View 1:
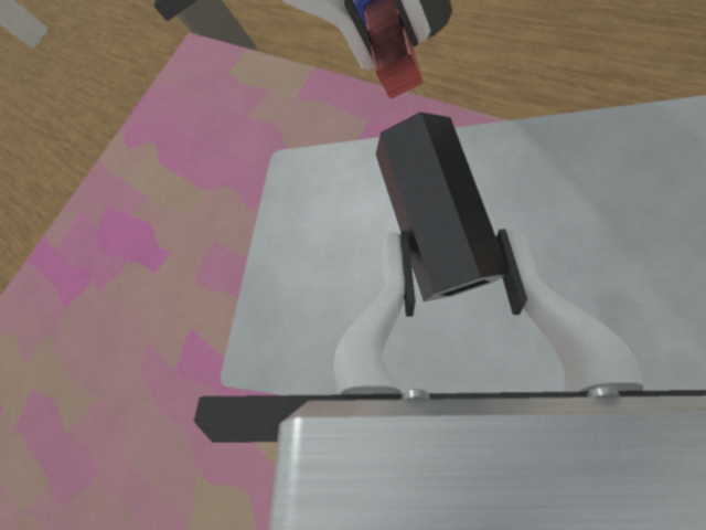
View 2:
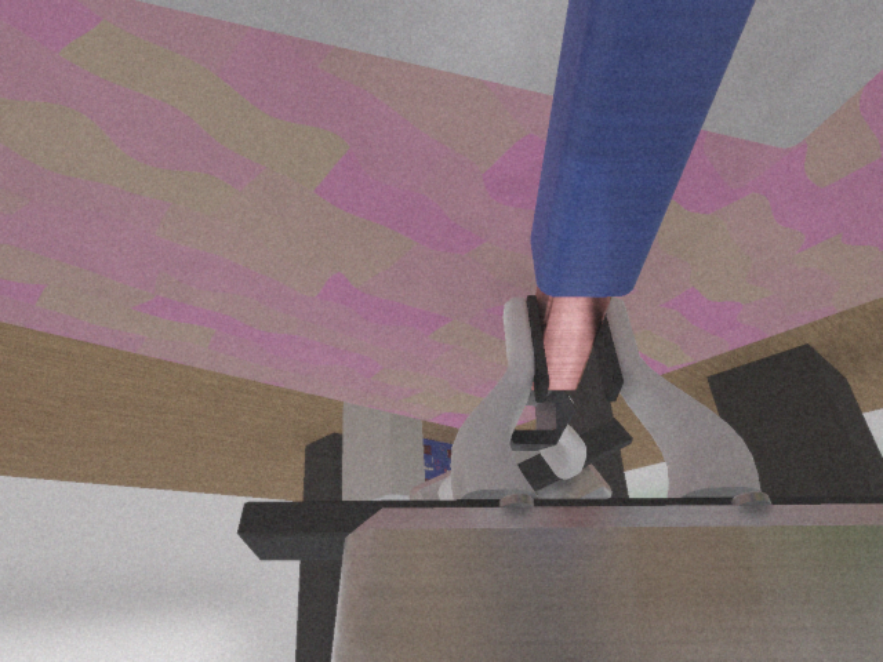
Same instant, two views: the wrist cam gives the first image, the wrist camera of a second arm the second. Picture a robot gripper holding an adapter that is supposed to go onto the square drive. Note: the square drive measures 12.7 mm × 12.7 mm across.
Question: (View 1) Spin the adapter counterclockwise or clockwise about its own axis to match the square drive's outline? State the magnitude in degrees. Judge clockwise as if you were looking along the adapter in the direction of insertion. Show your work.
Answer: Across its leading end, its midline runs from (377,152) to (447,117)
Matched to the square drive, that would run from (376,152) to (448,117)
So it's rolled about 2° counterclockwise
Answer: 2° clockwise

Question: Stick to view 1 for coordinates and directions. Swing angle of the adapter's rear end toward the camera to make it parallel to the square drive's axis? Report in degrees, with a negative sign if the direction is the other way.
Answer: 20

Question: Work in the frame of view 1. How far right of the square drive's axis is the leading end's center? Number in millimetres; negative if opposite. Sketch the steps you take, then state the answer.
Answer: Leading end at (411,135), square drive at (399,77)
Gap along the axis ≈ 26.0 mm
Pushed straight on, it lands at (399,83)
Its miss has a component of 1.8 px left
Scale that way ≈ 3.02 px/mm
Offset = 1.8 / 3.02 = 0.6 mm
Answer: -0.6

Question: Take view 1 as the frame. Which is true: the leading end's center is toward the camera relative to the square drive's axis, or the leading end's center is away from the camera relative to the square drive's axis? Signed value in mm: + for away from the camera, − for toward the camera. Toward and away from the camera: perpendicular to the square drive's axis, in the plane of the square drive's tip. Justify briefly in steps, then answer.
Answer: View 1: leading end at (411,135), square drive at (399,77)
View 2: leading end at (534,407), square drive at (550,368)
Let g be the gap along the axis, d the offset away from view 1's camera, and s the offset to the right in view 1
s ≈ -0.6 mm
In view 1 it looks 17.0 mm out along the axis: 0.59 g + 0.81 d = 17.0
In view 2 it looks 12.9 mm out along the axis: 0.54 g - 0.72 d - 0.43 s = 12.9
Solving: g = 26.1 mm, d = 2.0 mm
Answer: 2.0

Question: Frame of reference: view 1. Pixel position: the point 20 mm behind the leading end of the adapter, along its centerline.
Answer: (431,193)

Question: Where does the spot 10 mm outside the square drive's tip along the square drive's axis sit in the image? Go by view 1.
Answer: (404,96)

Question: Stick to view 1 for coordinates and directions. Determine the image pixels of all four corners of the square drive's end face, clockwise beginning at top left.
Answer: (374,71), (410,52), (423,83), (390,99)

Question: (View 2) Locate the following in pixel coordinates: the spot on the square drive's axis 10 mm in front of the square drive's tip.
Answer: (545,387)

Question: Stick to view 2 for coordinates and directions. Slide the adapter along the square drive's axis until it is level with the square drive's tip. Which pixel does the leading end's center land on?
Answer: (545,362)
